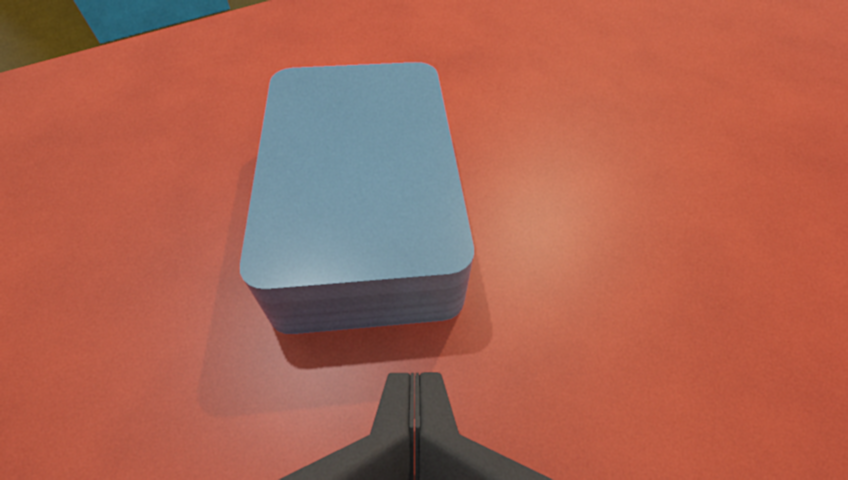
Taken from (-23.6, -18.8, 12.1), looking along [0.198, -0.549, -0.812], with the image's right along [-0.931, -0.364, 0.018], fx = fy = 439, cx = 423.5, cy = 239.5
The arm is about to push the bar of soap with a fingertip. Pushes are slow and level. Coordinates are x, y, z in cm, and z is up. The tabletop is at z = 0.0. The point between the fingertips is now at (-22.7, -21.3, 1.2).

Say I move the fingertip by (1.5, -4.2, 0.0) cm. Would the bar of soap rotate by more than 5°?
Yes

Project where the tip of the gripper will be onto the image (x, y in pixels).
(422, 260)

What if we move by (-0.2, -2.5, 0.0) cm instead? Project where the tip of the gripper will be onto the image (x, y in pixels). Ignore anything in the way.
(455, 330)
